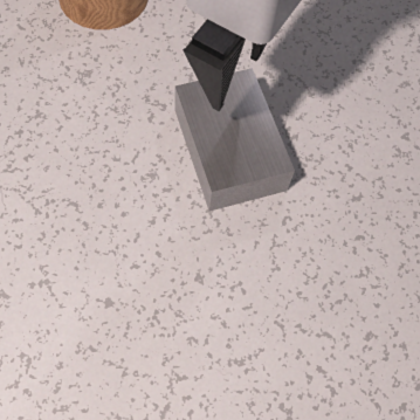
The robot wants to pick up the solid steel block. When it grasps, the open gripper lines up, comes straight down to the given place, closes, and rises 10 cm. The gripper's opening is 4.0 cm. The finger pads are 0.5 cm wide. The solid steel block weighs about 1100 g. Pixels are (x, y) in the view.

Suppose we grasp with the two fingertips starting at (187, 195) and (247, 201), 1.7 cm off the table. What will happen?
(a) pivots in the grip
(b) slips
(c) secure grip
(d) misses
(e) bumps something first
b
